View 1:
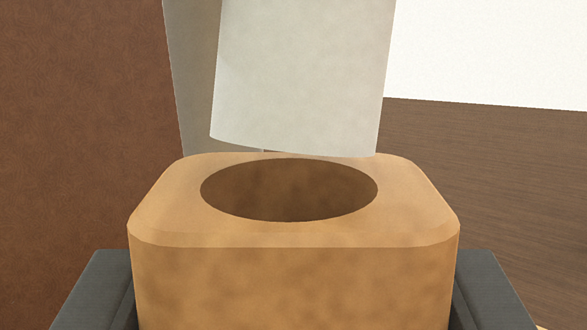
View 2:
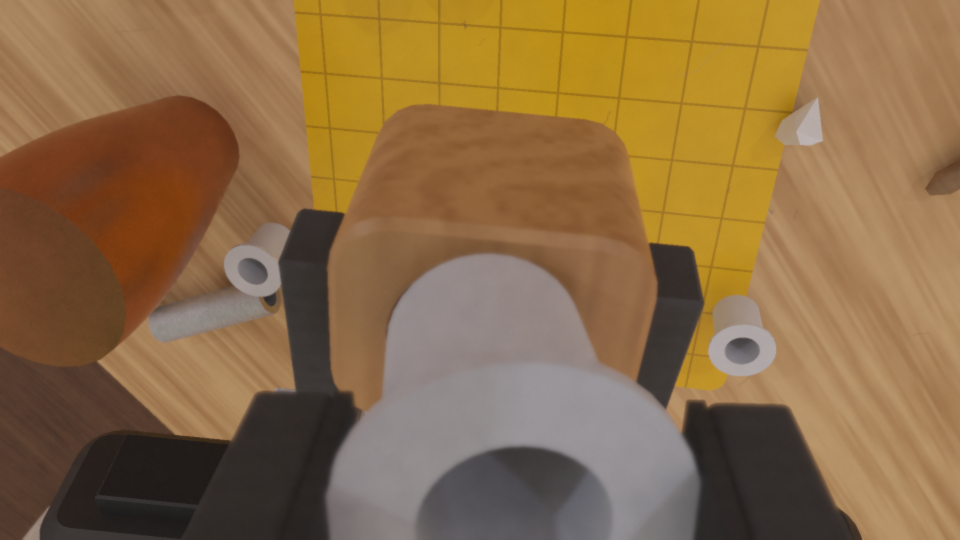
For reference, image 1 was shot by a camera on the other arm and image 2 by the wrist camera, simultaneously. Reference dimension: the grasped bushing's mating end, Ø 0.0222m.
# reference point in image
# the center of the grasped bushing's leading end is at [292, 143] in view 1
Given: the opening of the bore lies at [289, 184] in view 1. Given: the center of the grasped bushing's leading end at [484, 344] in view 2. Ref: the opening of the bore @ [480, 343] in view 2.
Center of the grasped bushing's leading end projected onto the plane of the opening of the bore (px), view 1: [292, 175]
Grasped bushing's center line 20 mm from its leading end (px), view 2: [501, 450]
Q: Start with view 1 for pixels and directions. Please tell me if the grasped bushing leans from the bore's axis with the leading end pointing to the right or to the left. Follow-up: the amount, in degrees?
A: 7 degrees left
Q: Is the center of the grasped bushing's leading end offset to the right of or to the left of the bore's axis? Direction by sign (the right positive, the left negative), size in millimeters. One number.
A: 0
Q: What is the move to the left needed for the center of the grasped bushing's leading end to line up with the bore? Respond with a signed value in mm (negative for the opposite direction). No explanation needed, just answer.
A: 0
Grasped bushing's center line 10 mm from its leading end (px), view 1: [301, 69]
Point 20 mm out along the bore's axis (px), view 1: [288, 26]
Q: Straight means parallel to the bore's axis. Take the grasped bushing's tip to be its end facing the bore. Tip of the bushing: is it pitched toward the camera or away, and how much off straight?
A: Toward, 11°
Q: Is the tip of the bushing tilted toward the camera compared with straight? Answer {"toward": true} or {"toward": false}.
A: {"toward": true}
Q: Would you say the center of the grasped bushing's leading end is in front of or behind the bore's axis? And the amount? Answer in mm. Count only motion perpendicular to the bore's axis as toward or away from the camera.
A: 4 mm behind
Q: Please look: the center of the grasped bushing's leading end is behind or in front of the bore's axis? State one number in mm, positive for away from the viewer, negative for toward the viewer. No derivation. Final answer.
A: 4
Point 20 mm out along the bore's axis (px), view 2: [469, 468]
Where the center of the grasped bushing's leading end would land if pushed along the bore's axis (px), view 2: [486, 320]
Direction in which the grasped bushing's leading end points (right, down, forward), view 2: [-0.07, -0.40, 0.92]
